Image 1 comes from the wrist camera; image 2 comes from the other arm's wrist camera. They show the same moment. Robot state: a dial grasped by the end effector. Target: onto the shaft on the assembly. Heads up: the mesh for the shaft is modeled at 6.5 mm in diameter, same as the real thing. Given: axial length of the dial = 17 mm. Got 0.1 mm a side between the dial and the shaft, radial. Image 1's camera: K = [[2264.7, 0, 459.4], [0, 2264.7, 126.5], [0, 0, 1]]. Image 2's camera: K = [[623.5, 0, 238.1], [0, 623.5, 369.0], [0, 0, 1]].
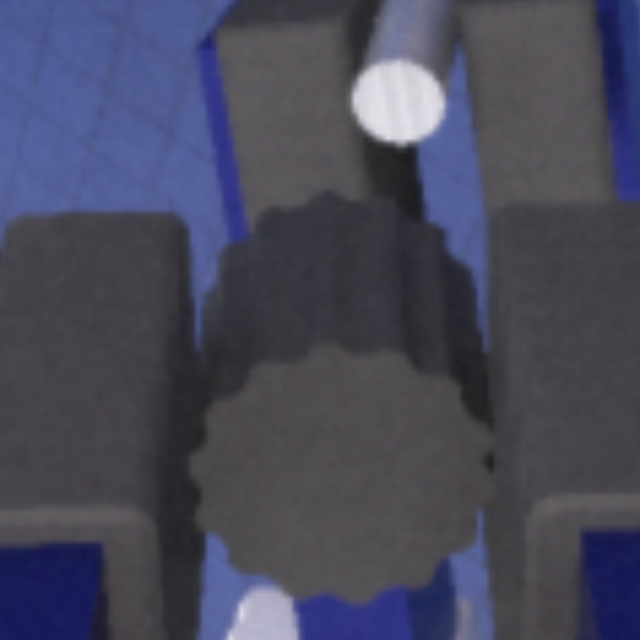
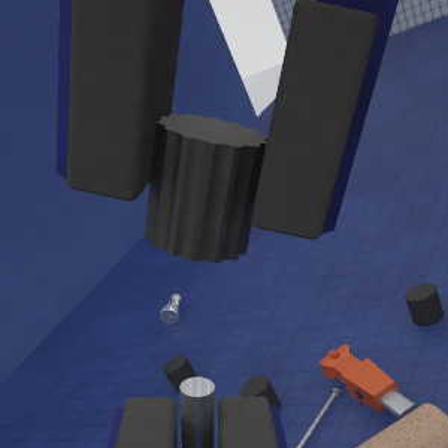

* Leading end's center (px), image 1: [341, 313]
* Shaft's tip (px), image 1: [398, 102]
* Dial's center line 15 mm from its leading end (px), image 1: [342, 453]
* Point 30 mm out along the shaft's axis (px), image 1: [336, 323]
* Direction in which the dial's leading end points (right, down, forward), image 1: [-0.05, -0.43, 0.90]
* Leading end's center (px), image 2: [196, 240]
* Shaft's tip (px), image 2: [197, 386]
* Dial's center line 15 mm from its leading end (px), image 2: [211, 145]
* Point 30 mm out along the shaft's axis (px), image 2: [195, 233]
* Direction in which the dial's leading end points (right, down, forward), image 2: [-0.18, 0.83, 0.54]
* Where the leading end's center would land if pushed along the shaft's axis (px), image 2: [197, 386]
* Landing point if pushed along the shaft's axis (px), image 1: [400, 102]

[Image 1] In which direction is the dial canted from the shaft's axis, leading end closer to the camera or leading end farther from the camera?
Farther

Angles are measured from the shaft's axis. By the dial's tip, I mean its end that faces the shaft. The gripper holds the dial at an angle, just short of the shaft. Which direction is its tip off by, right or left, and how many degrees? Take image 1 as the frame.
Left, 8.2 degrees

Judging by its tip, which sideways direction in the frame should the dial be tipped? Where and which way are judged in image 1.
Right

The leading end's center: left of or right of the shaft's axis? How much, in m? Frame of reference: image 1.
0.000 m
